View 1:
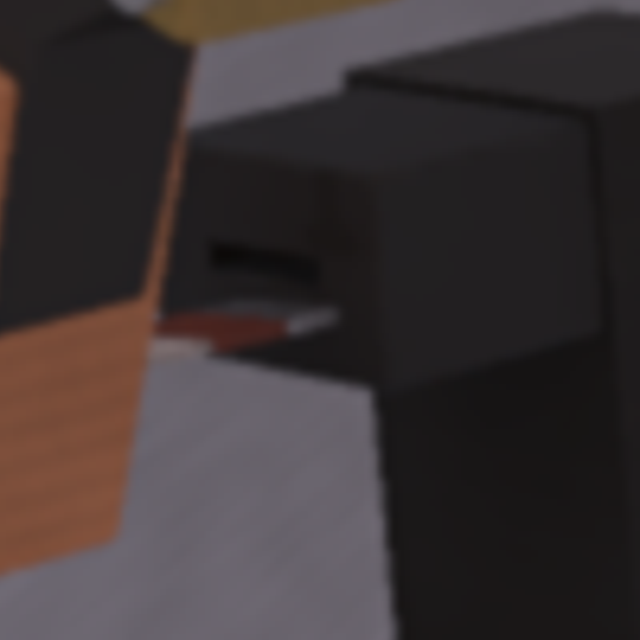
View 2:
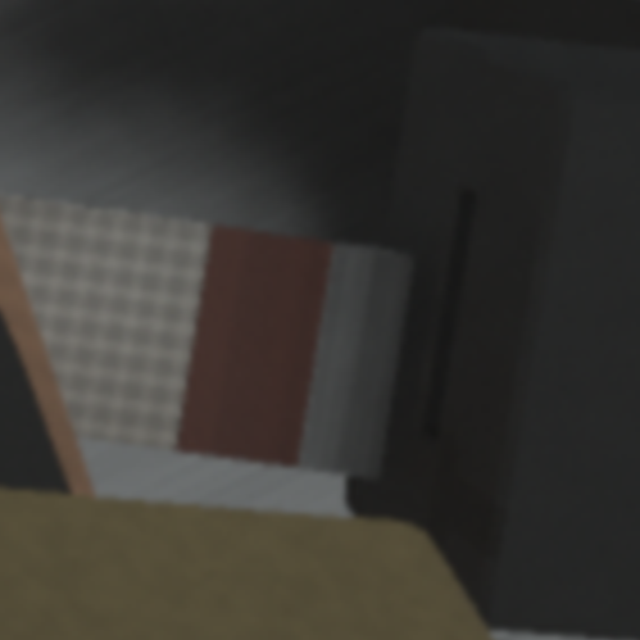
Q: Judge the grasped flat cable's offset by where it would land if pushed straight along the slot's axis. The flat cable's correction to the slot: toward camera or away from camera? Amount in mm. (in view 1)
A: Away from camera, 2.6 mm.
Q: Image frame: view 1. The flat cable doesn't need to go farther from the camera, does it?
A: Yes, it does.
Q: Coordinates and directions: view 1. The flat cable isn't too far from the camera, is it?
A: No, it isn't.
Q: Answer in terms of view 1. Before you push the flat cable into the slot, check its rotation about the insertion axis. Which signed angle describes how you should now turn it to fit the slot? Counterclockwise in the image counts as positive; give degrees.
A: -5°
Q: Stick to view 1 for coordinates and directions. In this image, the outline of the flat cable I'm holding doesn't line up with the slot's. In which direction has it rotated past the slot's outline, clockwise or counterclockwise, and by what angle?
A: Counterclockwise, 5°.
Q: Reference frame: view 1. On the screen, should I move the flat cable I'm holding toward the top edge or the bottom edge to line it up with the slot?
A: top
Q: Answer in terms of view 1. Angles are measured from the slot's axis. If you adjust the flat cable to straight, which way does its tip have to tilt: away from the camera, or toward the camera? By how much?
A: Away from the camera, 2 degrees
